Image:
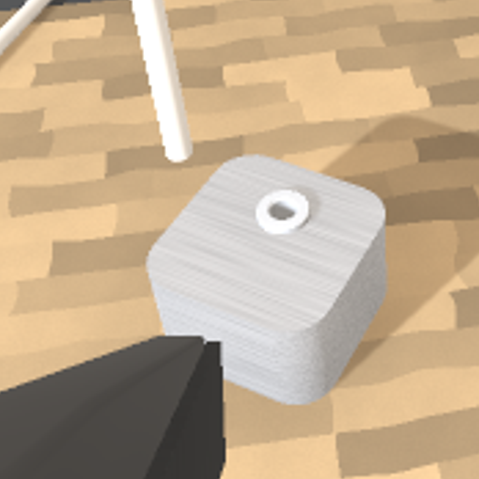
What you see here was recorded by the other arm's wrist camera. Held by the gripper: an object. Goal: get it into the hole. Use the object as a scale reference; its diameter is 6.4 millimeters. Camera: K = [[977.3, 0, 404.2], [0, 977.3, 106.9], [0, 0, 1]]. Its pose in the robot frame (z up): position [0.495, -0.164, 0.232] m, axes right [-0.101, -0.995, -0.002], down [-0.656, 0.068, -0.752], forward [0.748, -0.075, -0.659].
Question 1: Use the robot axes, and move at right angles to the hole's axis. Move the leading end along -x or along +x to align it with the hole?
+x

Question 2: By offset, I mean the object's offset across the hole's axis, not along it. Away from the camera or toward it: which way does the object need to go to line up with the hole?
away

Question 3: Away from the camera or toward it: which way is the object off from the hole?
toward

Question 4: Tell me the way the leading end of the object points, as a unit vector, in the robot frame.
[0.00, 0.00, -1.00]

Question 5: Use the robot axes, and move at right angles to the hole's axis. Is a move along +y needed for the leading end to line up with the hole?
no

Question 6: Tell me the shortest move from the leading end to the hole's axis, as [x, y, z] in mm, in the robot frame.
[10.2, -22.3, 0.0]

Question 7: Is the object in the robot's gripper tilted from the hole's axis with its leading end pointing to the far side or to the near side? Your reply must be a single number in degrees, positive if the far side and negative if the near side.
0

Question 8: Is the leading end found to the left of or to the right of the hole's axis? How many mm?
left, 23.5 mm

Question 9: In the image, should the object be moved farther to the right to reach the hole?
Yes

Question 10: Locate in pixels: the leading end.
(179, 152)

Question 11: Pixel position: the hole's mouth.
(283, 208)

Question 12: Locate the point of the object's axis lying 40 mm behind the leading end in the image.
(151, 18)

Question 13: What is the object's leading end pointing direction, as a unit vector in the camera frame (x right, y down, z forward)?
[0.00, 0.75, 0.66]

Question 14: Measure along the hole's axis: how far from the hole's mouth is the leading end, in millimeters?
33.4 mm

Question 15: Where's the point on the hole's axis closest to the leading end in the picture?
(272, 117)

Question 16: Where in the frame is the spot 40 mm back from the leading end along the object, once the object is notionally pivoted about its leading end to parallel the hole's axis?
(151, 18)

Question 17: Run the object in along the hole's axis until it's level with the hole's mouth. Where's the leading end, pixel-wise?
(199, 243)
